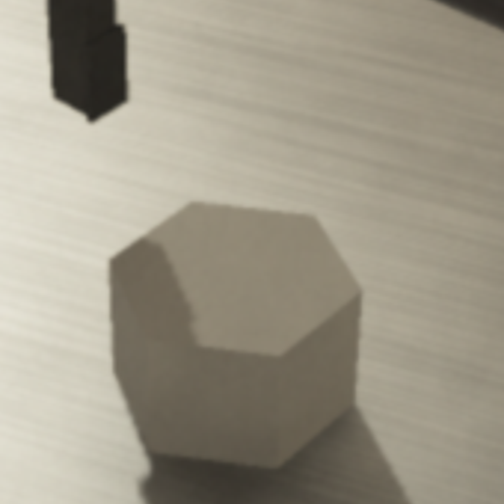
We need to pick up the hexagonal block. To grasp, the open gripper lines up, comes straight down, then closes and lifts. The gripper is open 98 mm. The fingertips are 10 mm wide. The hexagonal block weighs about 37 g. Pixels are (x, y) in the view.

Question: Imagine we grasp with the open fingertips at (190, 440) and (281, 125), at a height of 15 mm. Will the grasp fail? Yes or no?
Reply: No
